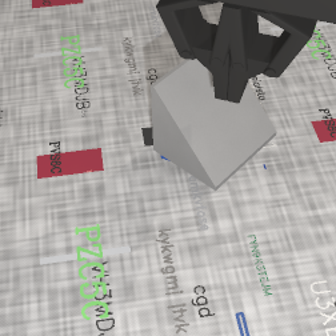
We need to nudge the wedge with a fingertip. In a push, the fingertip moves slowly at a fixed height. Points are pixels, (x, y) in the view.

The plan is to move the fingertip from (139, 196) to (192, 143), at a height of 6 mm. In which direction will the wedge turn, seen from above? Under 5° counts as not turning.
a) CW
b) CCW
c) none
c
